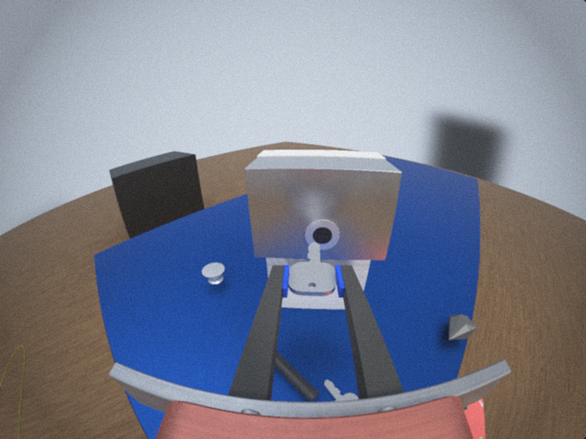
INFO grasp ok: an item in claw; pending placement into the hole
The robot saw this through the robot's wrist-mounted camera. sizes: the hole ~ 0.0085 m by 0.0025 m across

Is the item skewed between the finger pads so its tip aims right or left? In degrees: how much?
right, 3 deg
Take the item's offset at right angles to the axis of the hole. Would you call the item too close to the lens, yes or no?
Yes
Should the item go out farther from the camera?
Yes
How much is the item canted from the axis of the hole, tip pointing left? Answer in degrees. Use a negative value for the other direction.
0
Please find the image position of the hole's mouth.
x=322, y=235
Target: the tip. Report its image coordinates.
x=313, y=243
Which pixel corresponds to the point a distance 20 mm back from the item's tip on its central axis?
x=313, y=262
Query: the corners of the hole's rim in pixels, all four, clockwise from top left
x=316, y=234, x=328, y=234, x=328, y=237, x=316, y=237
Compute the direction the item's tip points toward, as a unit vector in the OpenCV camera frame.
[0.10, -0.44, 0.89]
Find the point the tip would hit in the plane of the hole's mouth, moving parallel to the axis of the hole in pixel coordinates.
x=313, y=233
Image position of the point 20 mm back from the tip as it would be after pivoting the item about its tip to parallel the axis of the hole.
x=313, y=262
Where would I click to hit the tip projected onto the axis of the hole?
x=322, y=245
